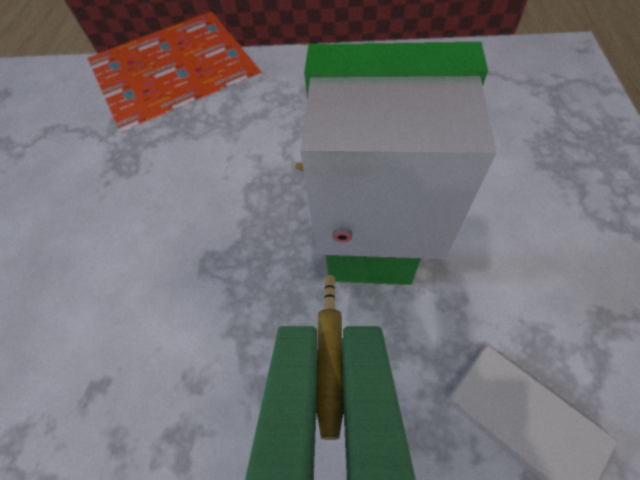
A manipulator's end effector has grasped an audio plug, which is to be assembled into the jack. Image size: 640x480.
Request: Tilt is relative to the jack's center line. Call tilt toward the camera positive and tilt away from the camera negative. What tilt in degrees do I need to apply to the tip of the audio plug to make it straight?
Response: +6°
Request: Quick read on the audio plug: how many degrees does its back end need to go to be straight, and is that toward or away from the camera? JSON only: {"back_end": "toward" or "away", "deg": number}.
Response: {"back_end": "away", "deg": 6}
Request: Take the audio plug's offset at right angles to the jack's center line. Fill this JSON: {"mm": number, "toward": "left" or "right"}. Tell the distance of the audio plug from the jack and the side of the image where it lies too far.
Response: {"mm": 4, "toward": "left"}
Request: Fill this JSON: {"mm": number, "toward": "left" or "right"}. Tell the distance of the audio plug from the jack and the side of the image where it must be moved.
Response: {"mm": 4, "toward": "right"}
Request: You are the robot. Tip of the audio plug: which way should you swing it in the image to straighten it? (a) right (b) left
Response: a
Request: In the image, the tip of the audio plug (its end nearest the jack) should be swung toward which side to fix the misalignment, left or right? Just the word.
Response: right
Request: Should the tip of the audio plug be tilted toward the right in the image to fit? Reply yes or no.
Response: yes
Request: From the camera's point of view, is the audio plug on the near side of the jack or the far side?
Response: The near side.
